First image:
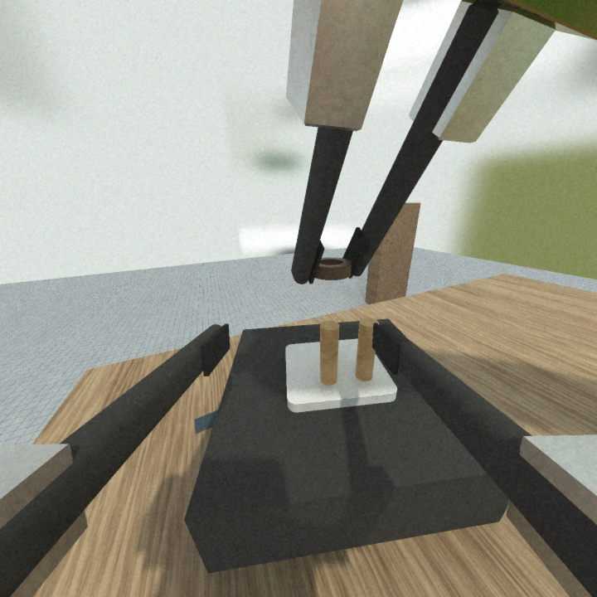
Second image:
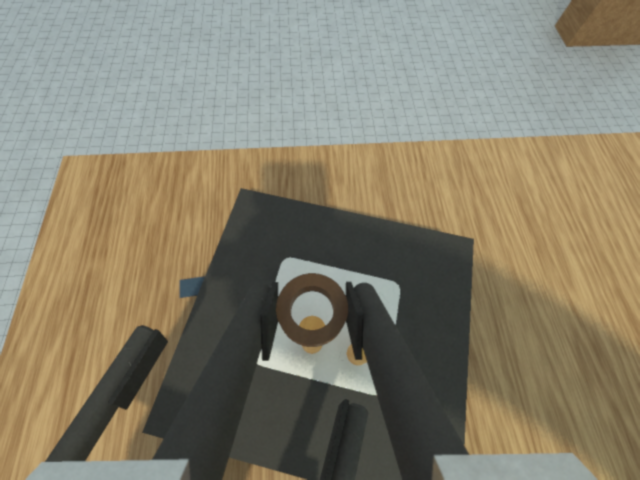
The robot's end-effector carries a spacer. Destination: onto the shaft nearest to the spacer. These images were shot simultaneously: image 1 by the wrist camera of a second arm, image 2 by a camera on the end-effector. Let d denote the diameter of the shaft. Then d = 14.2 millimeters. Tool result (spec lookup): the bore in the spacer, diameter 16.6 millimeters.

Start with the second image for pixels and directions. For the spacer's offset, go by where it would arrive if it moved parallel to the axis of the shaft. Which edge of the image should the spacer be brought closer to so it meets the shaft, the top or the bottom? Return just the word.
bottom
